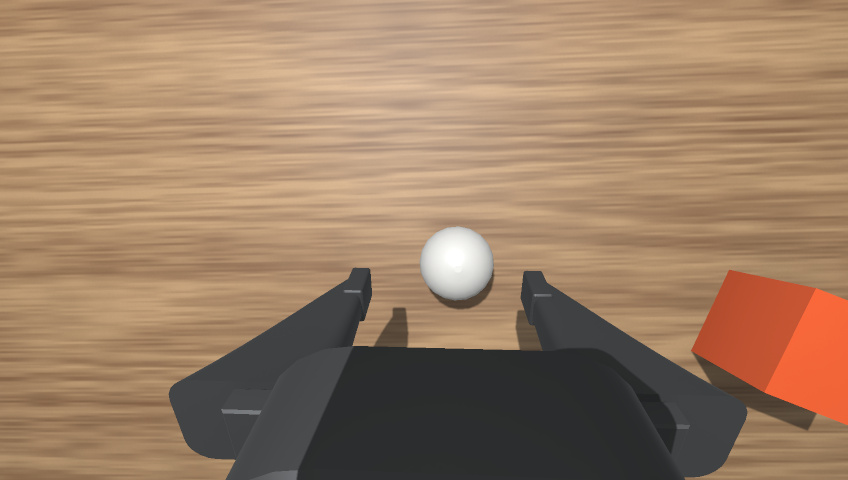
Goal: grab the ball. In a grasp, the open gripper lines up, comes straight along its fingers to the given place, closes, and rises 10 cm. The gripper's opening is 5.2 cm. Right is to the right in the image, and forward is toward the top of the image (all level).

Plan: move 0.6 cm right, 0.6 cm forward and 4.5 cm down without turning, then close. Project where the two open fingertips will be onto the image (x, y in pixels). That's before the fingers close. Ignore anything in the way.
(400, 250) and (513, 252)

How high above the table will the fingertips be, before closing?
2.3 cm

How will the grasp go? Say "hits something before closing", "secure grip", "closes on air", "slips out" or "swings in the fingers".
secure grip

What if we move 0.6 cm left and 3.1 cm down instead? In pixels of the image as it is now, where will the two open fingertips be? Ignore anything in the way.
(369, 268) and (491, 270)

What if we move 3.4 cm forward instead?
(370, 184) and (523, 185)

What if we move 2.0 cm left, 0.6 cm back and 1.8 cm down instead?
(330, 286) and (461, 289)

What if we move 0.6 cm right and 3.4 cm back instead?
(390, 375) and (537, 380)

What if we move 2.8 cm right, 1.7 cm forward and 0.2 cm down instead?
(451, 234) and (603, 236)

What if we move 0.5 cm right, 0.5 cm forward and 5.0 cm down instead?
(400, 250) and (510, 252)
